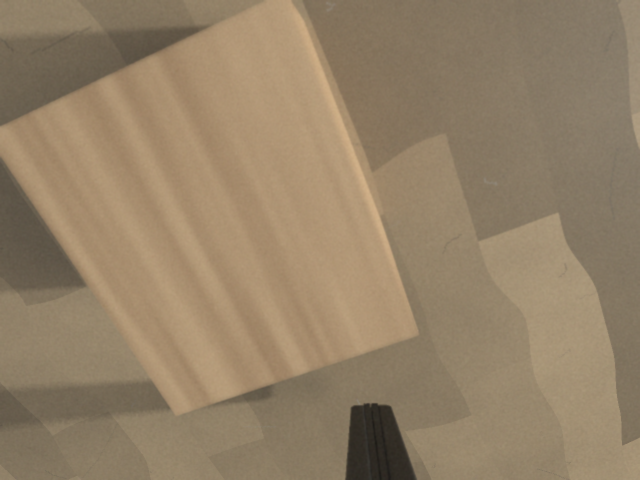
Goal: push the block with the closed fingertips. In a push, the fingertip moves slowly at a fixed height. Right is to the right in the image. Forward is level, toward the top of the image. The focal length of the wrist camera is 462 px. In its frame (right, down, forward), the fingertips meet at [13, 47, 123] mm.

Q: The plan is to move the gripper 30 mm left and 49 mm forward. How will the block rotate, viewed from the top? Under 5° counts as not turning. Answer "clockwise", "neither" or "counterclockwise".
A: clockwise

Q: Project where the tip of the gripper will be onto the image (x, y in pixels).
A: [247, 243]

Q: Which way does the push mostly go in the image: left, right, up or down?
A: up

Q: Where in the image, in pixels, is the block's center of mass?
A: [248, 191]

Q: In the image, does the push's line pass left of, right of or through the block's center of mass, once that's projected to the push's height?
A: Left of it

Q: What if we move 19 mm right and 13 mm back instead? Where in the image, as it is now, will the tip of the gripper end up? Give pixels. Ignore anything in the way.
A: [438, 453]

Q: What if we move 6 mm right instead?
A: [393, 415]

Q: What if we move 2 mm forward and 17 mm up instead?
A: [377, 462]

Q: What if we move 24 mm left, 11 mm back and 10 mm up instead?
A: [279, 476]
